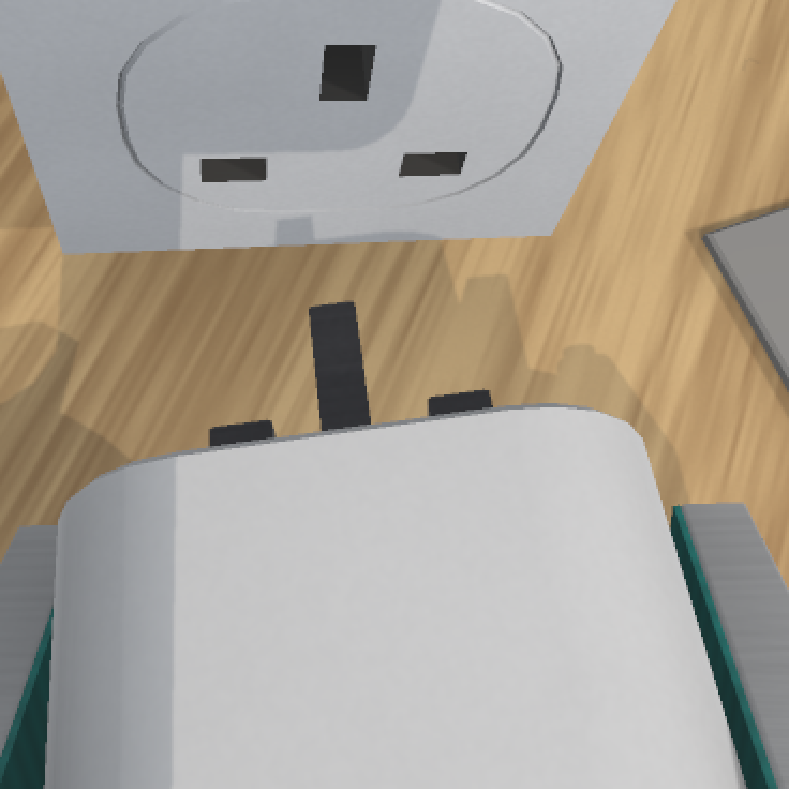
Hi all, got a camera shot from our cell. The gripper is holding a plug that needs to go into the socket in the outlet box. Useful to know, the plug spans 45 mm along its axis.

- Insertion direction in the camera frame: [-0.10, -0.90, 0.43]
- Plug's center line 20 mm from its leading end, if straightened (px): [362, 584]
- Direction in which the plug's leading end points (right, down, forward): [-0.12, -0.81, 0.58]
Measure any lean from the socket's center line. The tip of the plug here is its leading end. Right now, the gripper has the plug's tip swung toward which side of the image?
Left
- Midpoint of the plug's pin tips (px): [342, 367]
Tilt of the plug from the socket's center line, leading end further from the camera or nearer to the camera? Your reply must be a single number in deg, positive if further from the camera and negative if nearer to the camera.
10.1
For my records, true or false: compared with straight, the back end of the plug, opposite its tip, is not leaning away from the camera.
True
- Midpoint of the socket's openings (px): [341, 118]
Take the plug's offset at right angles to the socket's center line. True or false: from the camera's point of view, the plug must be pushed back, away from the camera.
False
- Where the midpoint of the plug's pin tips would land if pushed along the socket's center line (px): [321, 136]
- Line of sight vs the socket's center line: 56.2 degrees
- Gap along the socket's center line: 25.9 mm
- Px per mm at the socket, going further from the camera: 5.5
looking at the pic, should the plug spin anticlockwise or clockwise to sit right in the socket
clockwise
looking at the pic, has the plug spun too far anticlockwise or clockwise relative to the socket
anticlockwise
